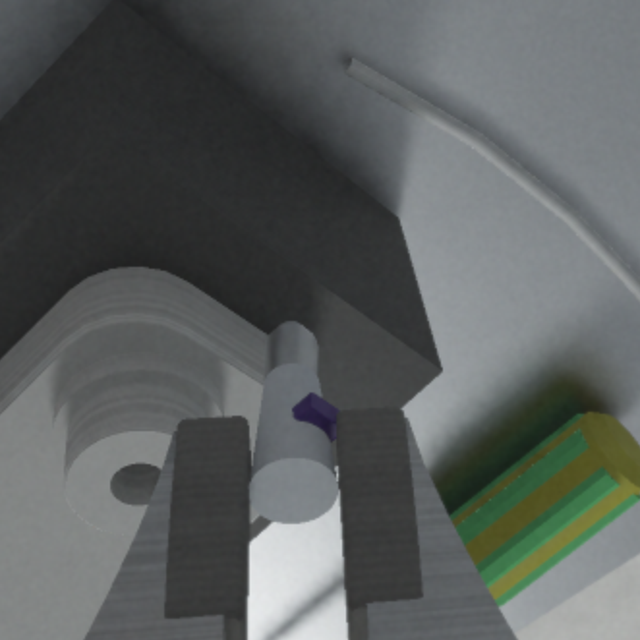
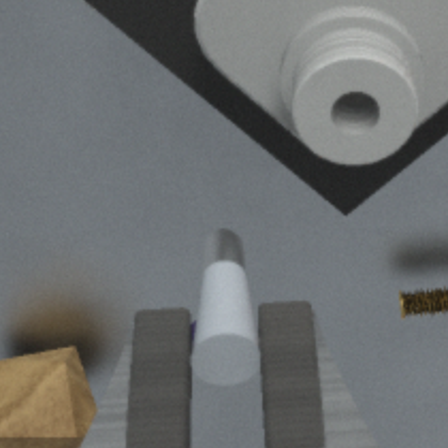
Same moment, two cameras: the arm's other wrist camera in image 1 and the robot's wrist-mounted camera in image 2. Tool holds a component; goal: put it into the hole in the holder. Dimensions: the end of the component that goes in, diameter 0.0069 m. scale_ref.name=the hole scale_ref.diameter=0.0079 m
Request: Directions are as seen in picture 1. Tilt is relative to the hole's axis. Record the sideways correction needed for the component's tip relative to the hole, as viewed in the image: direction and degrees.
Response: Left, 4.1°
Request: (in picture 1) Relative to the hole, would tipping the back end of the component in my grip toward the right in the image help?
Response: Yes
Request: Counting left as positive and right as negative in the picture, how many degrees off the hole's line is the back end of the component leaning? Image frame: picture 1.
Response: 4.1°
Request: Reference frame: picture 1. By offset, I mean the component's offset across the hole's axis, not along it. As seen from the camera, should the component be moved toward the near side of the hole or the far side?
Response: far
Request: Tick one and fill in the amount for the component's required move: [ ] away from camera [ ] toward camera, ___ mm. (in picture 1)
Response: Away from camera, 24.7 mm
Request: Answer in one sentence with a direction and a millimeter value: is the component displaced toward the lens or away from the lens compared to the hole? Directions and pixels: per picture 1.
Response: It is displaced 24.7 mm toward the lens.
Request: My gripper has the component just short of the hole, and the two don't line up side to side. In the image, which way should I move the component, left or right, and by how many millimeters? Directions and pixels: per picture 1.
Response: Left, 21.1 mm
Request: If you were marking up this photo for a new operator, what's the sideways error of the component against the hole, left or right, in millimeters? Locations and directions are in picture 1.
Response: Right, 21.1 mm
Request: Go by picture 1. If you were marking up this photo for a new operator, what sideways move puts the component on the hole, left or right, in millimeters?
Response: Left, 21.1 mm
